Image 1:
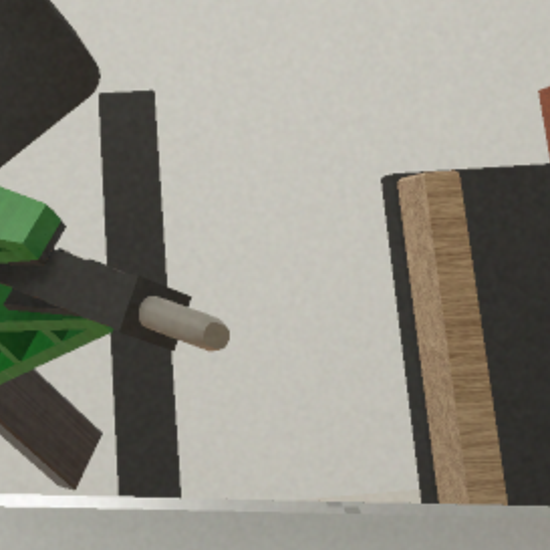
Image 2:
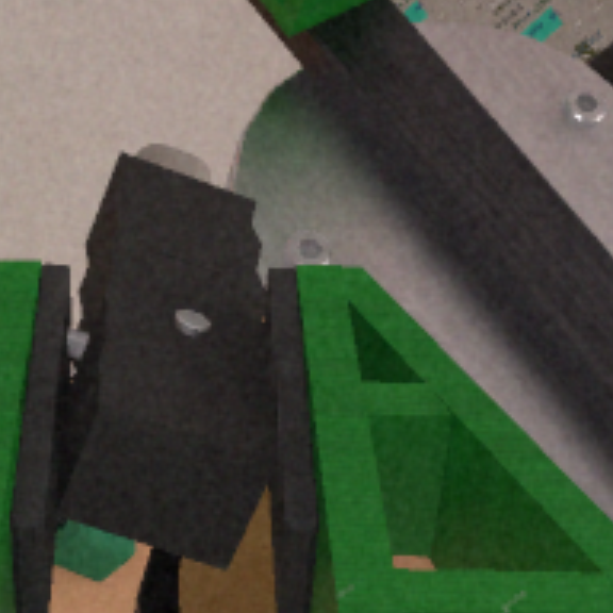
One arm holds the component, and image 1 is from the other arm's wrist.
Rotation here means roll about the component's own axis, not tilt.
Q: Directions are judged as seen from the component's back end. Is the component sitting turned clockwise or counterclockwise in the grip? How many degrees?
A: 20° clockwise
